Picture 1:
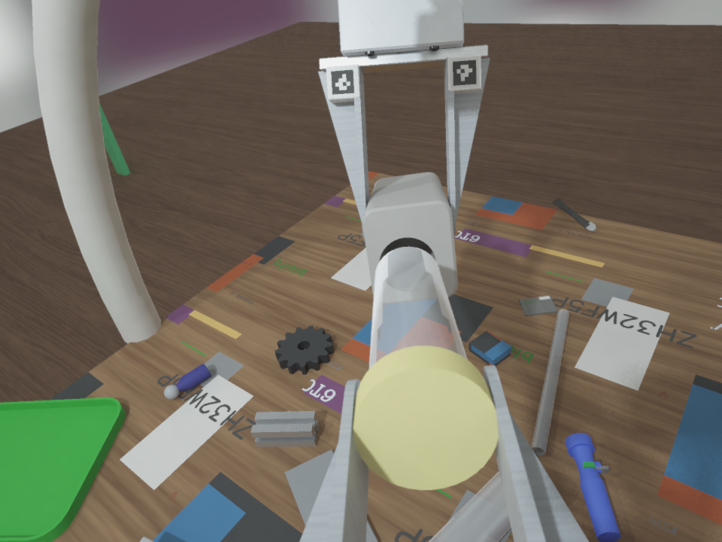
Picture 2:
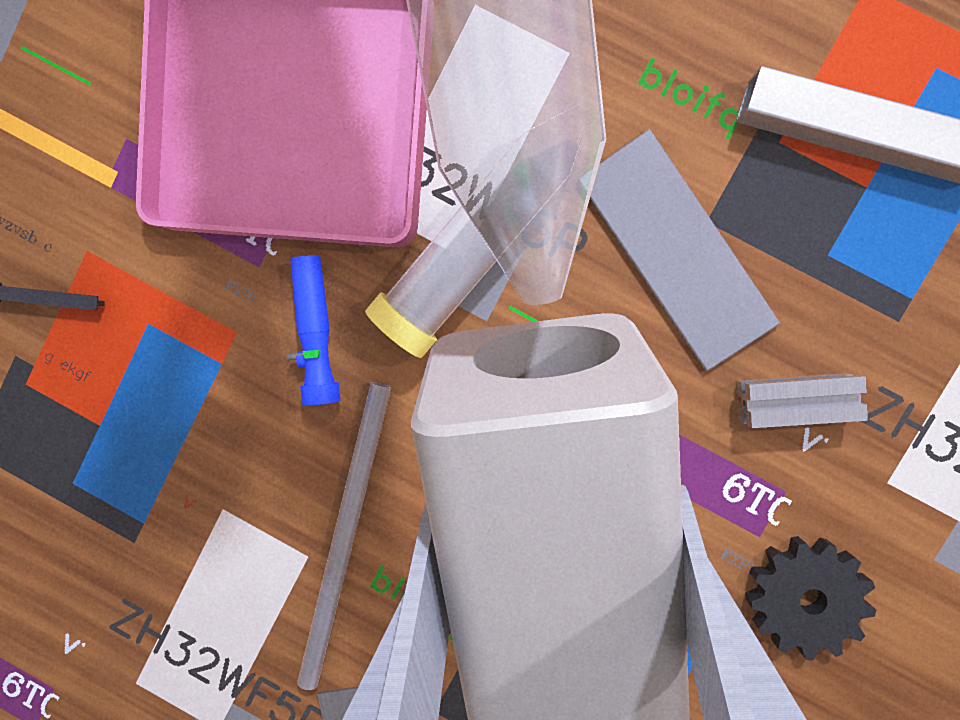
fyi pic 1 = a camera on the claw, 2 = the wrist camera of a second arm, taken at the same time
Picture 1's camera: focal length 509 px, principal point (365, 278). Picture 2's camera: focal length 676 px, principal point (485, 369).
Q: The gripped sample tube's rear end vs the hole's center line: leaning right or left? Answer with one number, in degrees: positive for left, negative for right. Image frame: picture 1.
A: -2
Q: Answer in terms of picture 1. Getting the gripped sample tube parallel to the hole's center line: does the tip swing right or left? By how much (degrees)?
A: 2° right
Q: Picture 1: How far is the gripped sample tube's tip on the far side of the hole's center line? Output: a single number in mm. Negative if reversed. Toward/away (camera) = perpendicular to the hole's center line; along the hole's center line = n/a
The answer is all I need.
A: -7
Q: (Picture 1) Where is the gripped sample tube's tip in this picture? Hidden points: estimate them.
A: (405, 260)
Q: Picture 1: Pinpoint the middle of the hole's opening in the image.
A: (407, 265)
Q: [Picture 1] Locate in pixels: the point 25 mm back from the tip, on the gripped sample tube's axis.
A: (407, 277)
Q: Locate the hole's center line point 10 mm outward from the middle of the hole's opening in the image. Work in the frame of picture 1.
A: (407, 271)
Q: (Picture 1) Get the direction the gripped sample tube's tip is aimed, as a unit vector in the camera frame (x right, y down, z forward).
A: [0.04, -0.34, 0.94]
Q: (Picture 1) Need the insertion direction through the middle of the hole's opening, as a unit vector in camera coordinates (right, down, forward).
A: [0.07, -0.34, 0.94]
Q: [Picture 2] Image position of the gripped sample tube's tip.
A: (542, 298)
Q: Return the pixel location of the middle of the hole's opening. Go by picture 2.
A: (545, 349)
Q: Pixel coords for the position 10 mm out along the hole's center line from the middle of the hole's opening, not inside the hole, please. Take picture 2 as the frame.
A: (540, 301)
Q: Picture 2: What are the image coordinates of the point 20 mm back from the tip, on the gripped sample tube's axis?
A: (526, 189)
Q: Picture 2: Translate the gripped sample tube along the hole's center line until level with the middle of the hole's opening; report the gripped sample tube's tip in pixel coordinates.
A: (549, 361)
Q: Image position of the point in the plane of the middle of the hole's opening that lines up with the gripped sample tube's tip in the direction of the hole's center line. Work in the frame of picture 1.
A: (405, 252)
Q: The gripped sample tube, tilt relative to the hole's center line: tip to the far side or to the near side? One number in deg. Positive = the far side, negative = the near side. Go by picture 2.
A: 0
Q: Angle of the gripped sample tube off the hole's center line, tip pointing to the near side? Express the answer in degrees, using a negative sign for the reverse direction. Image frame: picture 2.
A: 0
